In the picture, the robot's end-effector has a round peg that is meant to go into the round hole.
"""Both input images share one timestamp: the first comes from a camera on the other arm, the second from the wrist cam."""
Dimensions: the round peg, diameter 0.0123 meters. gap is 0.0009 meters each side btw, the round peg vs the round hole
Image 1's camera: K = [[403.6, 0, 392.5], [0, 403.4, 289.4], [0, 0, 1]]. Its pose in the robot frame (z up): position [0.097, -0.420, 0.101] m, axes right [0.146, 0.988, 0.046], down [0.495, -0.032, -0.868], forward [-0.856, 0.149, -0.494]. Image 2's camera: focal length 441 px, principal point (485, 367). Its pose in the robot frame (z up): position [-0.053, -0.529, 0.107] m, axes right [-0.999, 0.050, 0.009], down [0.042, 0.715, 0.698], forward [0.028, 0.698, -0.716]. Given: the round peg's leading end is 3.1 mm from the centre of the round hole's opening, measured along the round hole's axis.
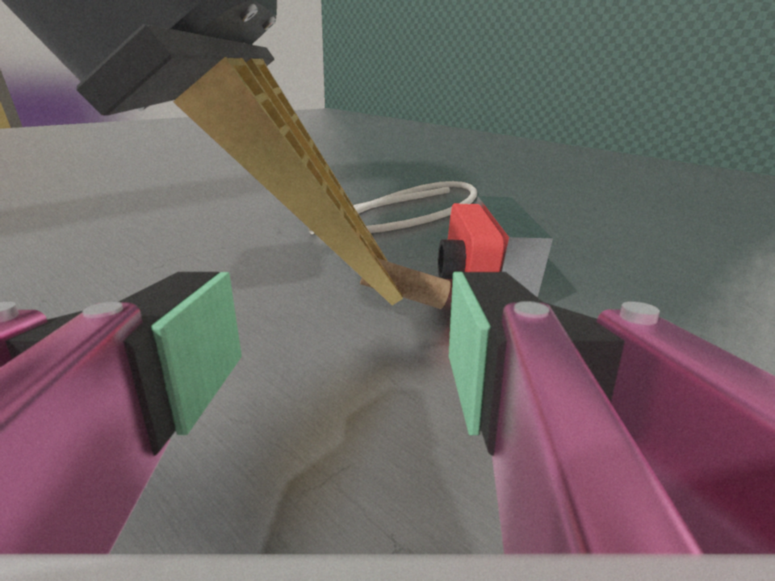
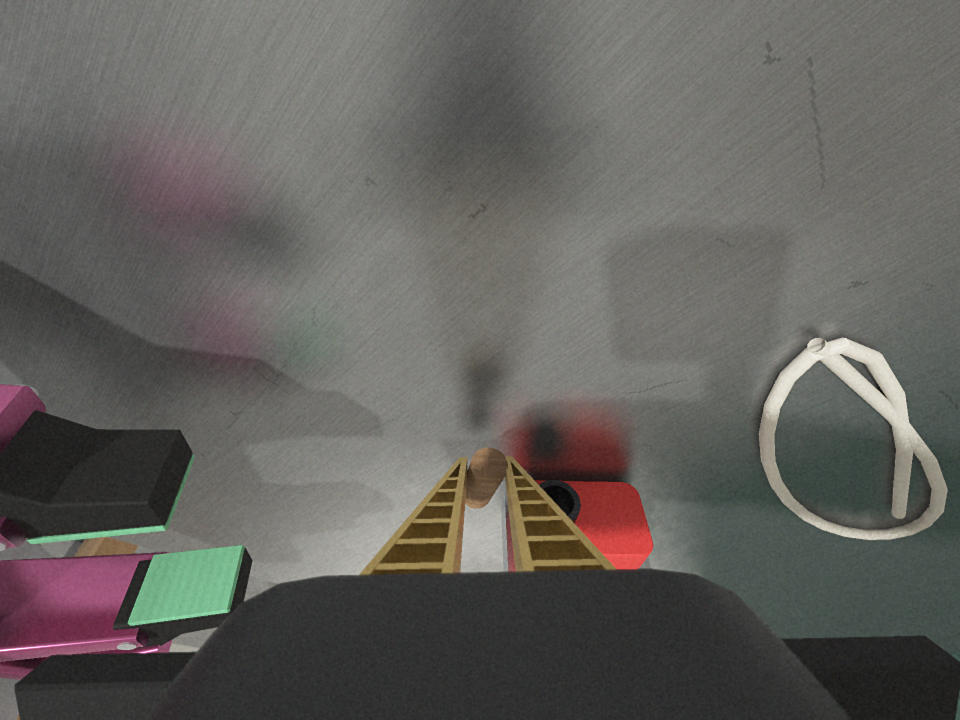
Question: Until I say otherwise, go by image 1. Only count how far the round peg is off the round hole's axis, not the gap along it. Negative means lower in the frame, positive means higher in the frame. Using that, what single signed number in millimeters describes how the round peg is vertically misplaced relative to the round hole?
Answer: -16.0 mm
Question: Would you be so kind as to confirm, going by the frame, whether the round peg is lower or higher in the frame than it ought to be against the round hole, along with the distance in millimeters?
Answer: Lower, 16.0 mm
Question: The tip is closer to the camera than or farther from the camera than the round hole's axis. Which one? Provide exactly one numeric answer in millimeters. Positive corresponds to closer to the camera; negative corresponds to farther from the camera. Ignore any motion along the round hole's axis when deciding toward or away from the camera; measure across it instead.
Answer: 28.1
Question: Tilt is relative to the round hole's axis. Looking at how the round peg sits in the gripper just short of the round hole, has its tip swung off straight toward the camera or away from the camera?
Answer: Its tip has swung 3° away from the camera.
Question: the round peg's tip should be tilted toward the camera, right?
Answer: yes
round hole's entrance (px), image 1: (441, 259)
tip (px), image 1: (444, 294)
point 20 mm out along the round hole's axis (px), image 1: (399, 258)
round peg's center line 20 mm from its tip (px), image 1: (399, 280)
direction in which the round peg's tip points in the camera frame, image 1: [0.95, 0.29, 0.11]
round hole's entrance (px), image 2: (556, 501)
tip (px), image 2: (476, 492)
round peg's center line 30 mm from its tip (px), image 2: (487, 469)
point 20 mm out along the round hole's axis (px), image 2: (565, 473)
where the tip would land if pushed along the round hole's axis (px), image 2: (475, 496)
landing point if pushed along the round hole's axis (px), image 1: (451, 295)
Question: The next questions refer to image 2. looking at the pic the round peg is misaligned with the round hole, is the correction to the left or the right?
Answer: to the right
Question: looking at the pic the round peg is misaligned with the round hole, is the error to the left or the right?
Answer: to the left
